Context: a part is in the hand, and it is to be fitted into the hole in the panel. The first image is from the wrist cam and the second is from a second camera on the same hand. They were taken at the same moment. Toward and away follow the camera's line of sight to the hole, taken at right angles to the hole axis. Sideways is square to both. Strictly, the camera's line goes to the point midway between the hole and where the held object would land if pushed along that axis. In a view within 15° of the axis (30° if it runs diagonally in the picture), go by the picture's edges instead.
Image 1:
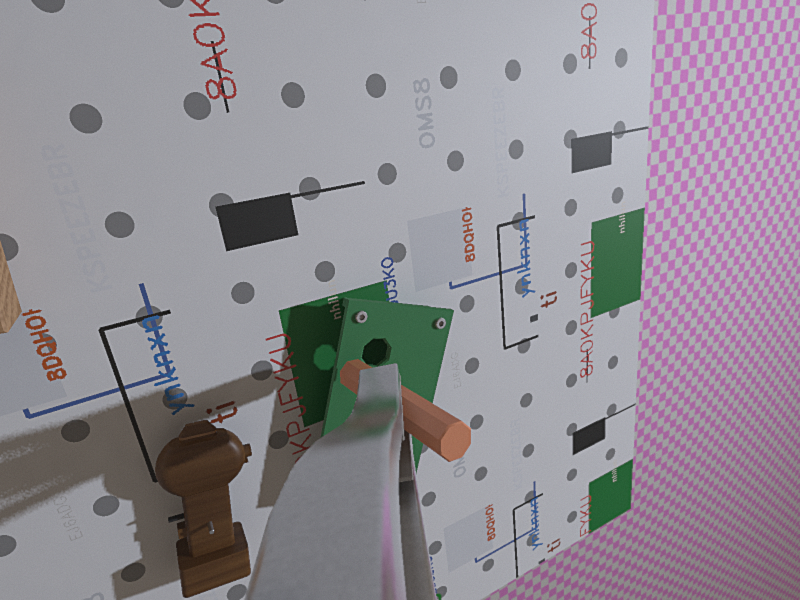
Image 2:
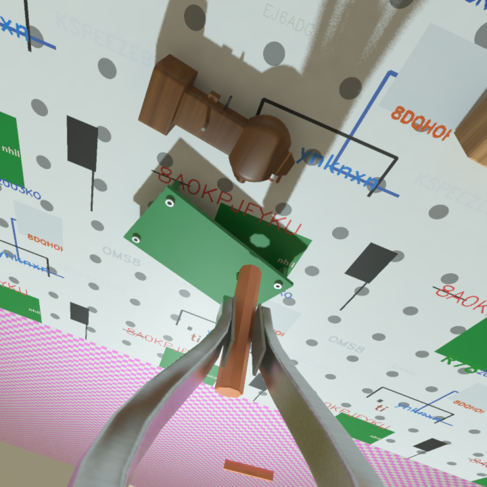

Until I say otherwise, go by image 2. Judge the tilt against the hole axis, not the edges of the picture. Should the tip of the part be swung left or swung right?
It should be swung right.

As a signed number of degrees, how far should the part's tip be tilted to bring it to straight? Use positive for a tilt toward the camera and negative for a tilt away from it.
-4.7°

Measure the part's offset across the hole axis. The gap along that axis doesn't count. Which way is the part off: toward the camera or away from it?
Toward the camera, 12 mm.

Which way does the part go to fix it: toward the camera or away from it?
Away from the camera, 12 mm.

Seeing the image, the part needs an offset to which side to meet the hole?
The left

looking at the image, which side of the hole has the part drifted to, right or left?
right
